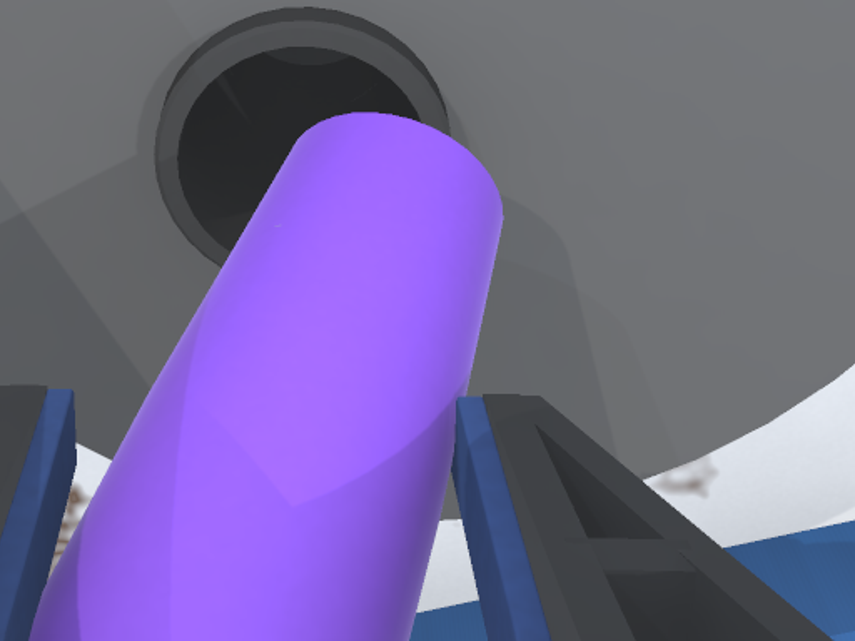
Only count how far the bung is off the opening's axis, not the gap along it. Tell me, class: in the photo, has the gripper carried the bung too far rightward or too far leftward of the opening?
It has carried it too far rightward.
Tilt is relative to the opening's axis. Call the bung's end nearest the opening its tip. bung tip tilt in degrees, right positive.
18
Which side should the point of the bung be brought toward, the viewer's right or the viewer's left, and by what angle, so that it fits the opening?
The viewer's left, 18°
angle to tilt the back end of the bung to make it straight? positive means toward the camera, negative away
+18°
